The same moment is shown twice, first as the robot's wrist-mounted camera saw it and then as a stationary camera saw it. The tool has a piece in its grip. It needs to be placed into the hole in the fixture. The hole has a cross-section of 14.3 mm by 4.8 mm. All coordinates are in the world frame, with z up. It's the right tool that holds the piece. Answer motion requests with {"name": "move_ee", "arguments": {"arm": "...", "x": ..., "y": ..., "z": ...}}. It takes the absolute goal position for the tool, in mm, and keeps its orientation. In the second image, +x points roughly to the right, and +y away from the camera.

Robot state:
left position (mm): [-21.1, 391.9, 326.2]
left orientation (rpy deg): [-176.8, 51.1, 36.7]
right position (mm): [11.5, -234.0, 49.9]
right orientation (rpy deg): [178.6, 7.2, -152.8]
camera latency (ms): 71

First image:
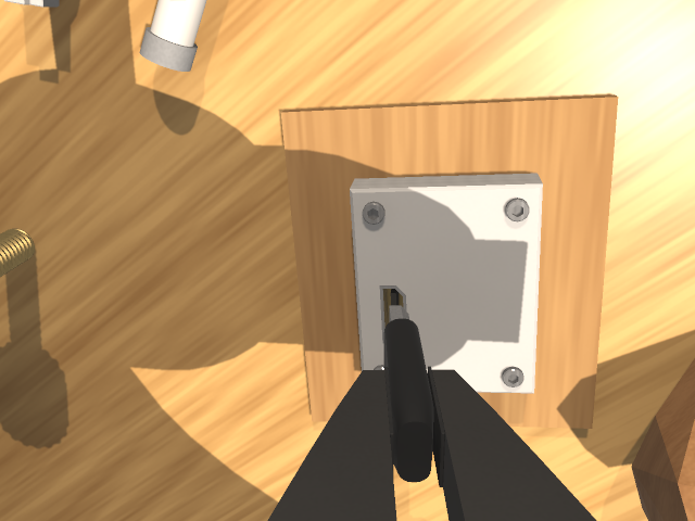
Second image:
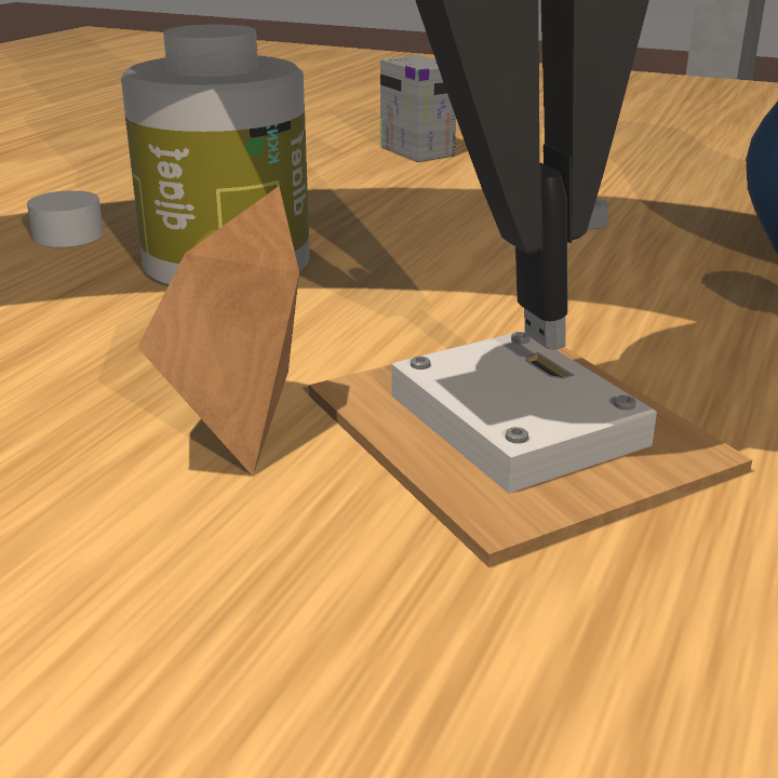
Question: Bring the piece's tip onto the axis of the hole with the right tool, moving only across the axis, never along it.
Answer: {"name": "move_ee", "arguments": {"arm": "right", "x": 13.2, "y": -233.6, "z": 49.9}}
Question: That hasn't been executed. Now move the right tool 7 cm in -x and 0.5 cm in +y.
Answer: {"name": "move_ee", "arguments": {"arm": "right", "x": -58.5, "y": -229.0, "z": 49.9}}
